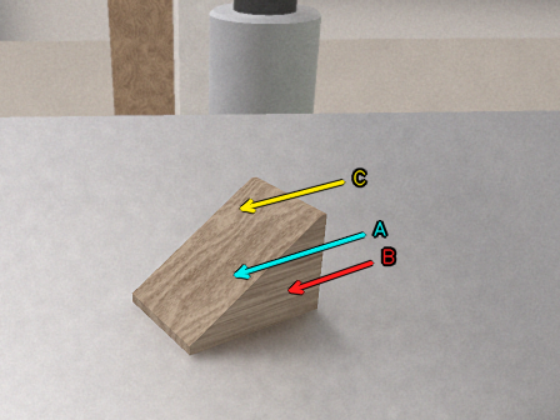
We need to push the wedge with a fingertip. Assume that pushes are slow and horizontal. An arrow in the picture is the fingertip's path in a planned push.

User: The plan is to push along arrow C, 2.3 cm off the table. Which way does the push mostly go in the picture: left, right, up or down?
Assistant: left

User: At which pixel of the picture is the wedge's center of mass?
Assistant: [242, 268]

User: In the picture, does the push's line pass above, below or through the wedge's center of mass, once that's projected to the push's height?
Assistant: Above it

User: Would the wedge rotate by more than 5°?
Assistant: Yes
